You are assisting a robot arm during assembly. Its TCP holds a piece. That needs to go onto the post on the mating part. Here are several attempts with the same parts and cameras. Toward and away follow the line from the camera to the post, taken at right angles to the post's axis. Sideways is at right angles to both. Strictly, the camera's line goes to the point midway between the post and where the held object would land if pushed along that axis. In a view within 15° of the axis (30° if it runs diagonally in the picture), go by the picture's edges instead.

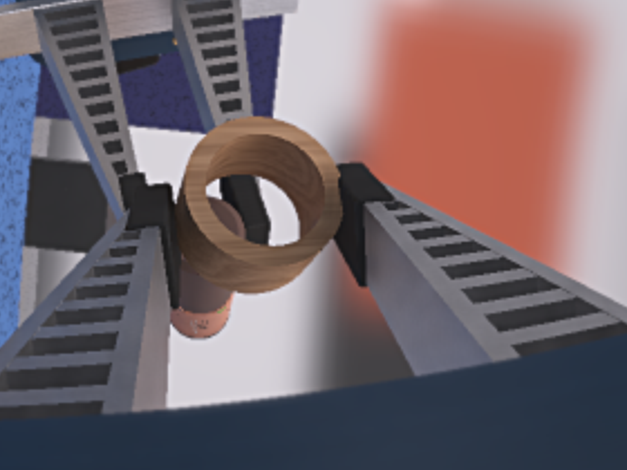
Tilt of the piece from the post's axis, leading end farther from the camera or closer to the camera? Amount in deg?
3 deg closer
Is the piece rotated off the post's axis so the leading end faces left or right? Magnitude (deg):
7 deg left
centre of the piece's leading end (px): [246, 223]
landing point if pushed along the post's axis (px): [237, 263]

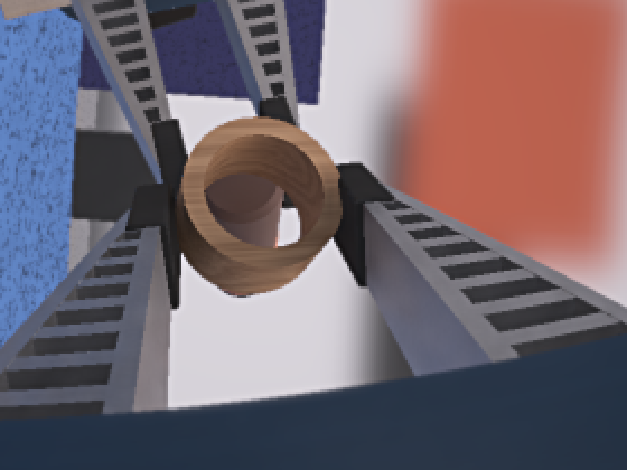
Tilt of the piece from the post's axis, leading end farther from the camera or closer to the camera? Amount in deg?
4 deg closer
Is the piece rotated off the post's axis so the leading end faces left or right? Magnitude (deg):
11 deg left
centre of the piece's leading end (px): [246, 223]
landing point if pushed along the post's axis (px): [246, 242]

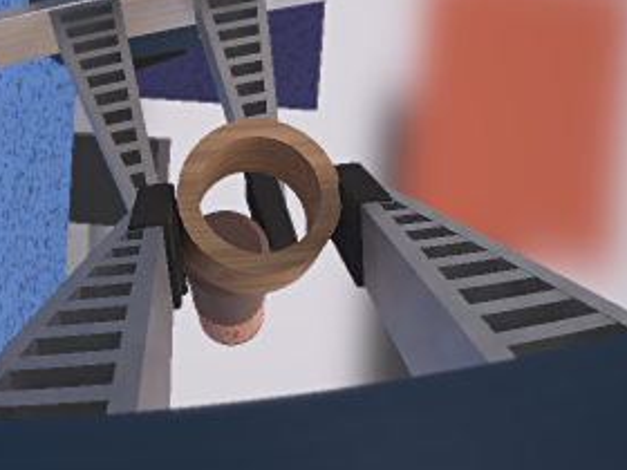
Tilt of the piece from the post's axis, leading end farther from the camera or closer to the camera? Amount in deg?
0 deg
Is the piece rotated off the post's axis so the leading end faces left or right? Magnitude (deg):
5 deg left
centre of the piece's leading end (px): [251, 222]
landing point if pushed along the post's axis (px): [250, 249]

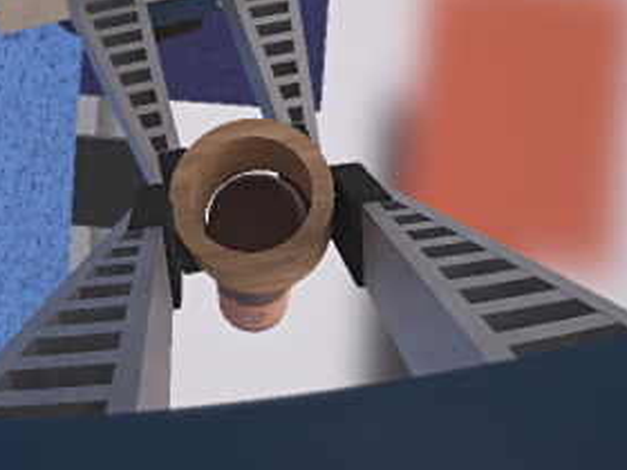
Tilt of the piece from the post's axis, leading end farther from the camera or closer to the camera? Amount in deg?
1 deg farther
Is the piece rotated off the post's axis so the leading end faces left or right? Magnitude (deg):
6 deg right
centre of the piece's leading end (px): [259, 222]
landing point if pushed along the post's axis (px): [258, 224]

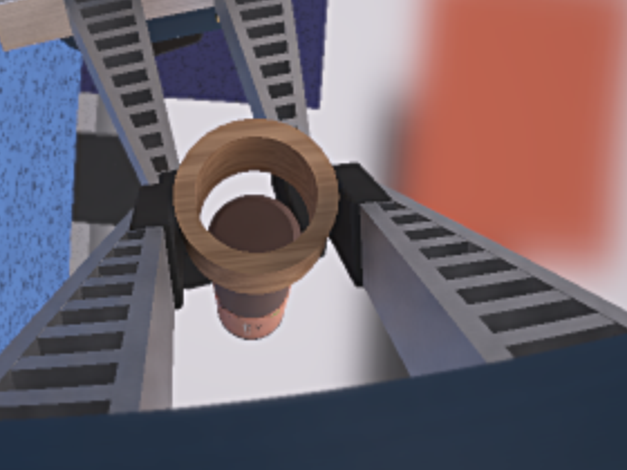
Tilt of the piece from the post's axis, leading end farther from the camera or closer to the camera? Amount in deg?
0 deg
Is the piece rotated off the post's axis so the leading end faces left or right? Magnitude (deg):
0 deg
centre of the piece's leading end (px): [254, 222]
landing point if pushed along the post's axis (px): [254, 236]

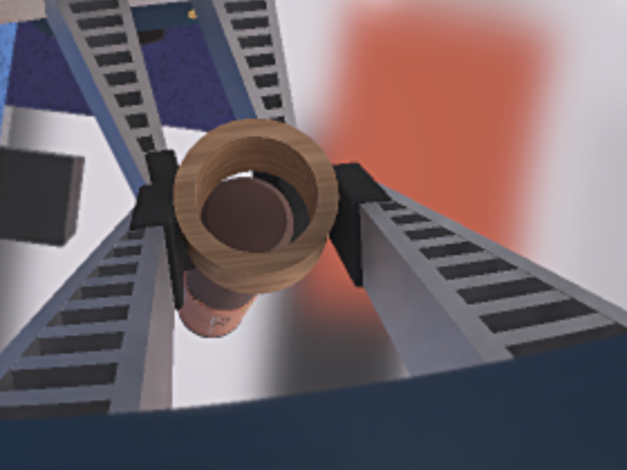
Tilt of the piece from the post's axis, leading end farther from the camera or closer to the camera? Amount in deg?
5 deg farther
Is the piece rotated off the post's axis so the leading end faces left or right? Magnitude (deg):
7 deg right
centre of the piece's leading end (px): [254, 222]
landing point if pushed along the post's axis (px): [249, 233]

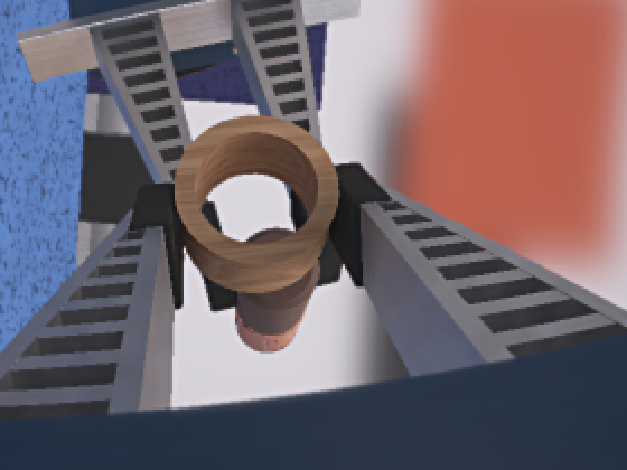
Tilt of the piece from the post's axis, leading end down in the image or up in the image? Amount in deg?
5 deg down
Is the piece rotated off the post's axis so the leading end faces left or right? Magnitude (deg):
1 deg left
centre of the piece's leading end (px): [253, 223]
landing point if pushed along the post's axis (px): [252, 257]
